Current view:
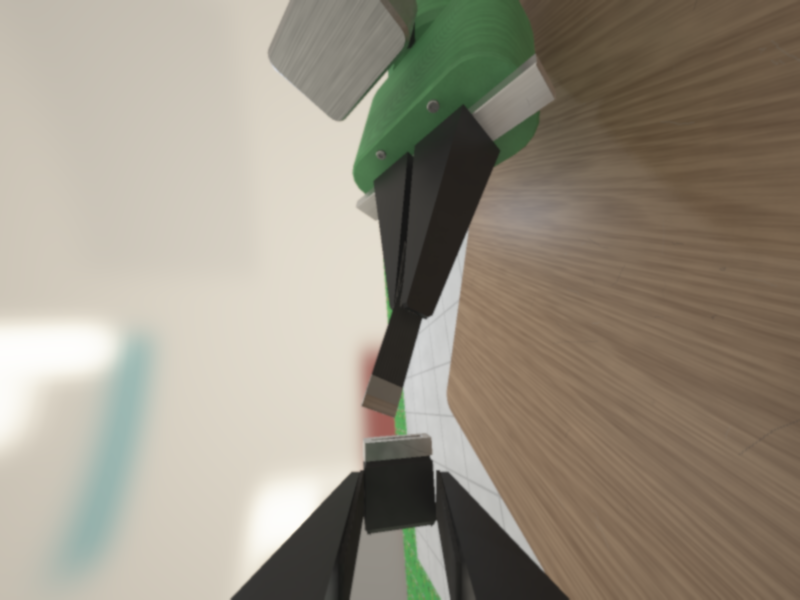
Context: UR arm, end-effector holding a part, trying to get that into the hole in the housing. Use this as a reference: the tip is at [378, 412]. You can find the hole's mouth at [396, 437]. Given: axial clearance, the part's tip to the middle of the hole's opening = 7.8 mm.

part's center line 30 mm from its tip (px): [404, 327]
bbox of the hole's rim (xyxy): [371, 435, 421, 440]
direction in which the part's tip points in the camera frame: [-0.28, 0.87, -0.40]
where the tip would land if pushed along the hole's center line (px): [379, 438]
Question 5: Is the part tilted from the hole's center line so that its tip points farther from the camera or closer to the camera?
closer
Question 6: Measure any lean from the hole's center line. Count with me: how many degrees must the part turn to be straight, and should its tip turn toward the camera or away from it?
10 degrees, away from the camera.
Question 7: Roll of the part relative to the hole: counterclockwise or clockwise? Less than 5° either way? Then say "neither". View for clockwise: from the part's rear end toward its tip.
counterclockwise
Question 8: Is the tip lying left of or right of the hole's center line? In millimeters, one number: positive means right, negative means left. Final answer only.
-6
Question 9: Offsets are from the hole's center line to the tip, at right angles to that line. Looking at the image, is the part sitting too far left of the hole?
Yes
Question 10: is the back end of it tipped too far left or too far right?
right
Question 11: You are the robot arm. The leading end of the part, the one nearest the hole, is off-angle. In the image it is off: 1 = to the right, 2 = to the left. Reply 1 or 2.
2
